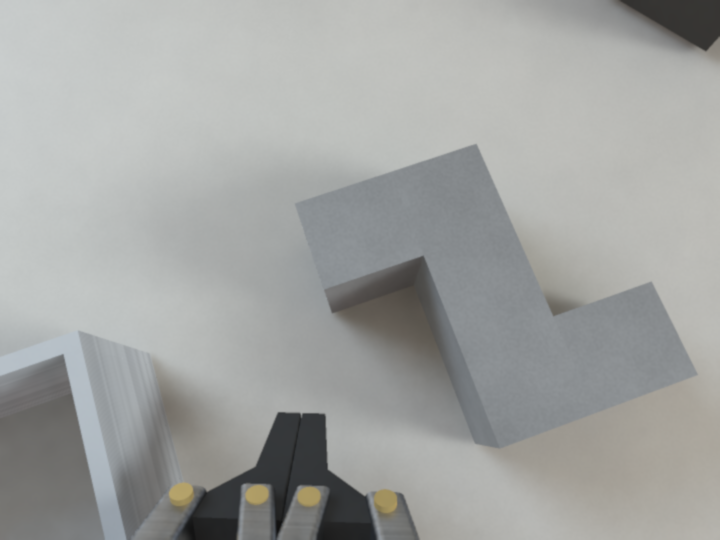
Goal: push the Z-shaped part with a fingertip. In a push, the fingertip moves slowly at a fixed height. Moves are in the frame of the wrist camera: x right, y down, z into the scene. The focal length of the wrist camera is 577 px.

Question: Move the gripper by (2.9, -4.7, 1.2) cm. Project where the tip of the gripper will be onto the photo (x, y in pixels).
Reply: (413, 240)

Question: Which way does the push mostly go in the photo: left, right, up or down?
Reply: up

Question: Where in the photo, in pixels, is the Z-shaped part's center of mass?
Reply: (475, 299)

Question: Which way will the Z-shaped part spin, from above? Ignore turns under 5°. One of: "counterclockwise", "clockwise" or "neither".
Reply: clockwise

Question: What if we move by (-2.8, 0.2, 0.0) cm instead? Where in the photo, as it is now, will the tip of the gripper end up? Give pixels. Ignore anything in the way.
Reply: (187, 437)
